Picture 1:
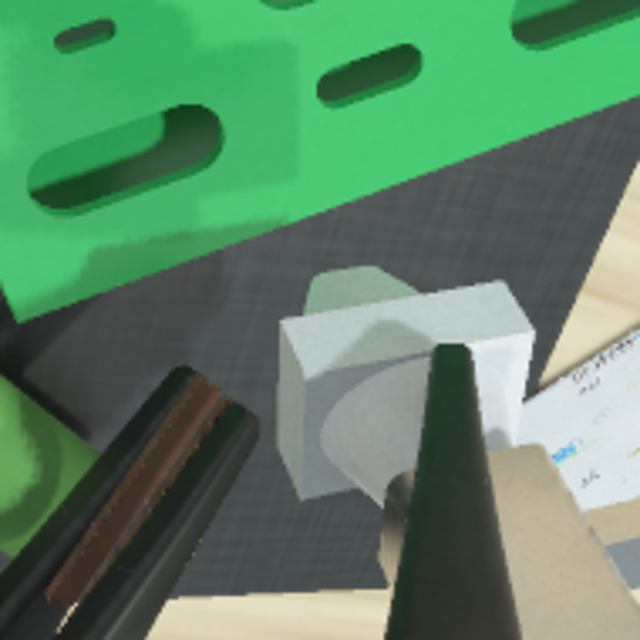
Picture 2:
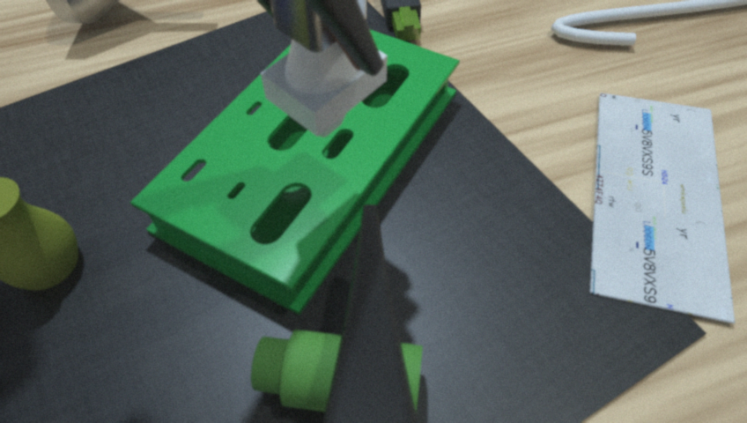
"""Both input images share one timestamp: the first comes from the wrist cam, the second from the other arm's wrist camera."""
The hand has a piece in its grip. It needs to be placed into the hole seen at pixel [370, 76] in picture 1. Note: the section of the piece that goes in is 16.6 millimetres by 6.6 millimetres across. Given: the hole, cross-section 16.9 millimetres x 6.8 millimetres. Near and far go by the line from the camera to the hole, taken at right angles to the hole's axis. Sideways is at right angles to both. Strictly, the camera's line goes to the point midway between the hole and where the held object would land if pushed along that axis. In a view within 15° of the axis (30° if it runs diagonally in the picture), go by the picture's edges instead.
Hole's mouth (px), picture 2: (338, 143)
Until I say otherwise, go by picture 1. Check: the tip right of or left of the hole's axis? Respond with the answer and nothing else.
Left
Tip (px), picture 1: (344, 280)
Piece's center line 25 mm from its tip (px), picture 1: (409, 404)
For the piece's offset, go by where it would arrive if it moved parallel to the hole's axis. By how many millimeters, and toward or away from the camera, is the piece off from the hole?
3.7 mm away from the camera.
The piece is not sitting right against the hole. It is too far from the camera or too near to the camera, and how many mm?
Too far from the camera, by 3.7 mm.
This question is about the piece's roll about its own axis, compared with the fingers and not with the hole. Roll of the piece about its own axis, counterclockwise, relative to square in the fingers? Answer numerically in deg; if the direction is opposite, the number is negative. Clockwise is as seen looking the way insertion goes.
0
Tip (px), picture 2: (329, 127)
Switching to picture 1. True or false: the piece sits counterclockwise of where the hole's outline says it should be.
False.
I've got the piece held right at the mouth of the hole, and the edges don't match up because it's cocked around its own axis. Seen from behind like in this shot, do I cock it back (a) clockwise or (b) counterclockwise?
b
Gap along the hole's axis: 29.0 mm
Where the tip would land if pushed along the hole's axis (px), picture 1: (275, 172)
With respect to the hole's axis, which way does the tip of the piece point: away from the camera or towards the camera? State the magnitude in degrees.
3° towards
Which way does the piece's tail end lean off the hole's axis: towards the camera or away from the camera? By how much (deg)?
3° away
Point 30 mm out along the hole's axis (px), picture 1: (453, 180)
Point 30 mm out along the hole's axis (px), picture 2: (331, 82)
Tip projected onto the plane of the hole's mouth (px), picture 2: (336, 184)
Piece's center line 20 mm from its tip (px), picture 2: (326, 82)
